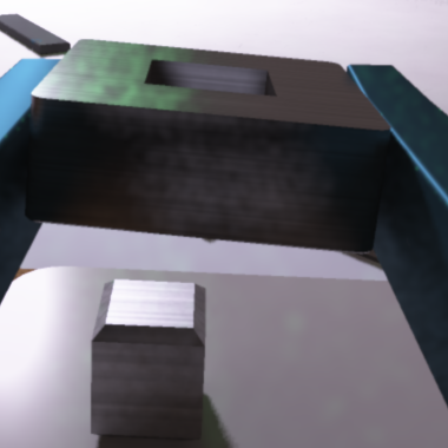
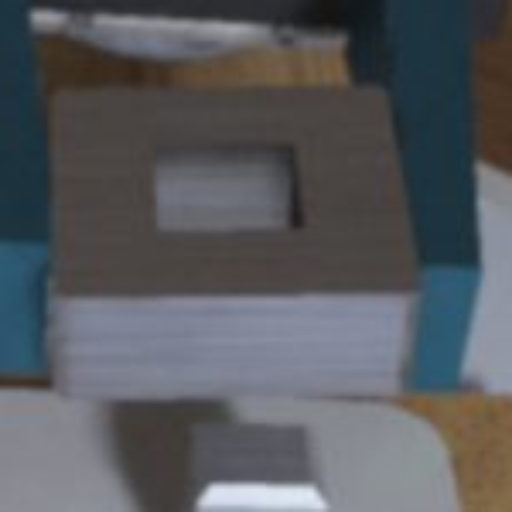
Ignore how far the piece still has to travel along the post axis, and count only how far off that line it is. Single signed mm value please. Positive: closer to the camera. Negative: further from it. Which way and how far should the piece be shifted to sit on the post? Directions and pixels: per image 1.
-5.0
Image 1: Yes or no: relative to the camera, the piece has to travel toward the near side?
No
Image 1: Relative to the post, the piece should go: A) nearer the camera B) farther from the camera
B
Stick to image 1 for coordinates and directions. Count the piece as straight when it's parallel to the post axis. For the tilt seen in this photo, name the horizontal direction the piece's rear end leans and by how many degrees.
Right, 3°
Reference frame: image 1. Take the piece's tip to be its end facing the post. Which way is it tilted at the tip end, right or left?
left
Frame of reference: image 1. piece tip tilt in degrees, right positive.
-3
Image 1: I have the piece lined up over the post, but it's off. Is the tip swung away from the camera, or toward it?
Toward the camera.
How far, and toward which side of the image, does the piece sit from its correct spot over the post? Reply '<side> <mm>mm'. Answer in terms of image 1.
right 6.8mm
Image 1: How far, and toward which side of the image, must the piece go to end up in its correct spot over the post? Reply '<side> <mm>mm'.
left 6.8mm
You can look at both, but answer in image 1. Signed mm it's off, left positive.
-6.8 mm
